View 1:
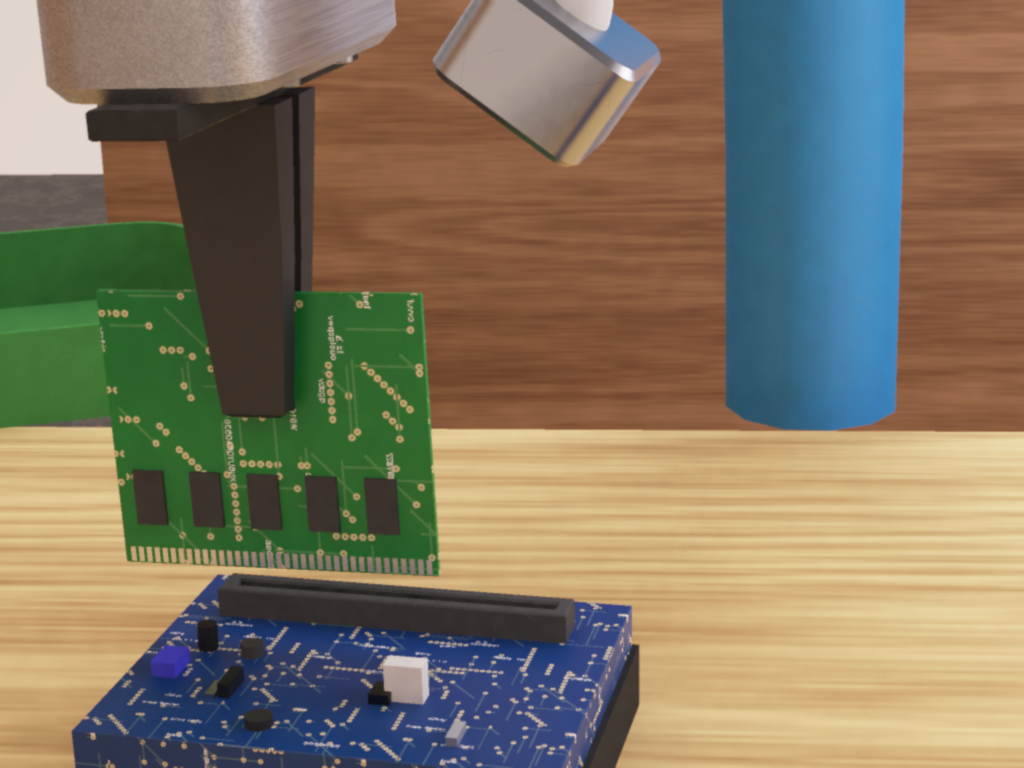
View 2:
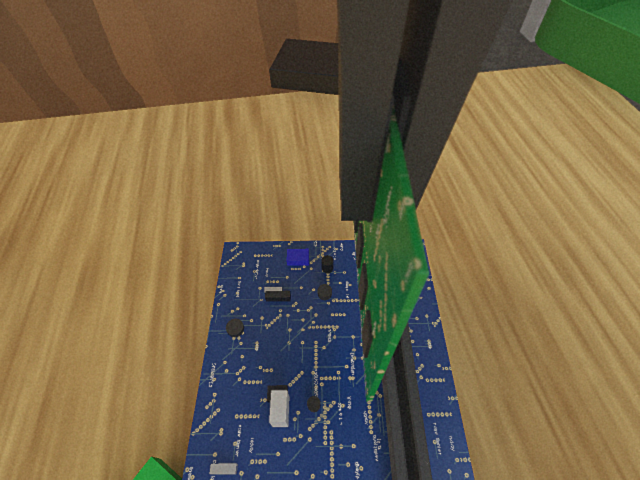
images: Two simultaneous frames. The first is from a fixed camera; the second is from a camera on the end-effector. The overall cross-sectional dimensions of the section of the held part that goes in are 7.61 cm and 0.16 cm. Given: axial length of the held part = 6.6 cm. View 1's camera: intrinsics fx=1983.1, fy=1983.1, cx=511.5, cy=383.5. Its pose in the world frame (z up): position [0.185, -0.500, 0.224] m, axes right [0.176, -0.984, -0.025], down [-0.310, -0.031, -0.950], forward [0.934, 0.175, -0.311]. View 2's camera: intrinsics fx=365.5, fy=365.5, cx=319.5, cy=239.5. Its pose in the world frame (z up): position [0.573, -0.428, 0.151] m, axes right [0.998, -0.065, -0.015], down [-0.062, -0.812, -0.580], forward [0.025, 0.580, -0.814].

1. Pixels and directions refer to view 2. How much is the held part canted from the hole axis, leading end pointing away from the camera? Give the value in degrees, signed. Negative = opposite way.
-2.0
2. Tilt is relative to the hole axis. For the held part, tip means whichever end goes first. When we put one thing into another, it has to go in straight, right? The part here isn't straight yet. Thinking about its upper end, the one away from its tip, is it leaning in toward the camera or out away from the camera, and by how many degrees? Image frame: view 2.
Out away from the camera, 2.0 degrees.
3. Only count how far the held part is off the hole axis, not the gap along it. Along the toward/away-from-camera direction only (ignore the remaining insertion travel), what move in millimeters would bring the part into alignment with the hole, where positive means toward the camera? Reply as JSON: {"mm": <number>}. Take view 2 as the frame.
{"mm": 17.8}
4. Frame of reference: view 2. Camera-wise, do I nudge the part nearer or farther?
nearer
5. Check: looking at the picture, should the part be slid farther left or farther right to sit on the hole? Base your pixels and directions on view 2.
Farther right
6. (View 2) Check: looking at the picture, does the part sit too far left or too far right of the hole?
Too far left
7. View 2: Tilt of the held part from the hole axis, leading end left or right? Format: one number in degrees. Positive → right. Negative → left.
-0.2
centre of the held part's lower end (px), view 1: (281, 567)
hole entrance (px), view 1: (394, 593)
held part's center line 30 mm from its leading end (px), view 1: (269, 444)
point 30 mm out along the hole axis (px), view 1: (388, 473)
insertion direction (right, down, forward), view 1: [0.02, 0.95, 0.31]
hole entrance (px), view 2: (398, 358)
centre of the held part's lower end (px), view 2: (359, 280)
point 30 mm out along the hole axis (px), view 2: (417, 321)
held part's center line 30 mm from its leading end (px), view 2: (369, 223)
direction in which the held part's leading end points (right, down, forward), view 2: [0.00, 0.61, 0.80]
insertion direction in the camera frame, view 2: [0.02, 0.58, 0.81]
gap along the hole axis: 9.6 mm
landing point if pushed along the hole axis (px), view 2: (357, 293)
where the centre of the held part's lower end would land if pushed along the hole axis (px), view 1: (283, 605)
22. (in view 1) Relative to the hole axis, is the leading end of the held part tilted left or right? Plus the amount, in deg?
right, 1.4 degrees
